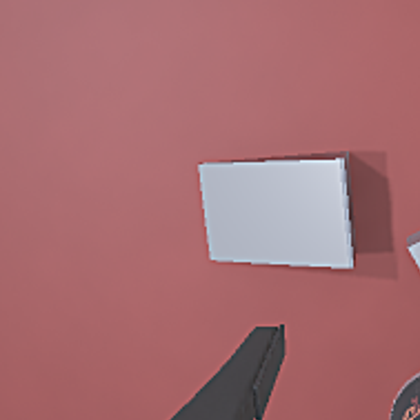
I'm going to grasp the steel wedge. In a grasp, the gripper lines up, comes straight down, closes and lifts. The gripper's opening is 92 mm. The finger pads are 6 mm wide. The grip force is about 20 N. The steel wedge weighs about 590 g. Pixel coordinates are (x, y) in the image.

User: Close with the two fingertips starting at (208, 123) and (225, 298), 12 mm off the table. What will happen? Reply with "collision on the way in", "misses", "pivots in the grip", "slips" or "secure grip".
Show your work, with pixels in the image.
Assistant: Way in: clear.
Between the pads: nothing. They close 4 mm short of it.
Answer: misses
